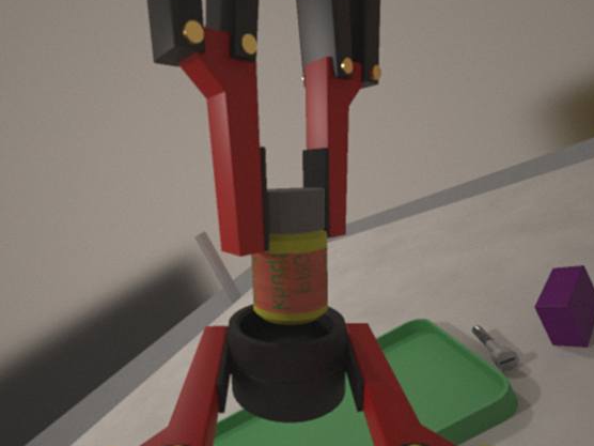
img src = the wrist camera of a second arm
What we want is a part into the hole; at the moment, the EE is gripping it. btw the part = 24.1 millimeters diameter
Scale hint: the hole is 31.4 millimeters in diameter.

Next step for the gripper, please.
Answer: It's lined up and straight, so push it straight in.
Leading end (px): (290, 311)
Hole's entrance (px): (286, 319)
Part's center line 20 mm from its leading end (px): (288, 251)
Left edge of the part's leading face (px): (260, 312)
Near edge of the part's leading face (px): (291, 324)
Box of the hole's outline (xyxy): [239, 302, 333, 341]
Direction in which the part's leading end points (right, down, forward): [0.04, 0.99, 0.15]
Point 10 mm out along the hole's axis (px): (285, 290)
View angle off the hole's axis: 67°
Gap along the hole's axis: 3.6 mm
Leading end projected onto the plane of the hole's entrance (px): (290, 322)
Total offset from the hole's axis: 2.5 mm
